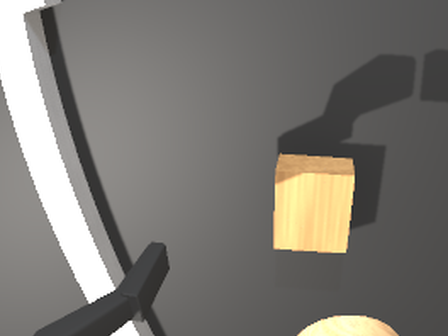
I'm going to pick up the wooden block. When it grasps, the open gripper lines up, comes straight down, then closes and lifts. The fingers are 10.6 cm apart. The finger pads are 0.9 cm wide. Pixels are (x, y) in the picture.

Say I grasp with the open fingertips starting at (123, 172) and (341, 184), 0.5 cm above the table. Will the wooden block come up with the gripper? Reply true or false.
false
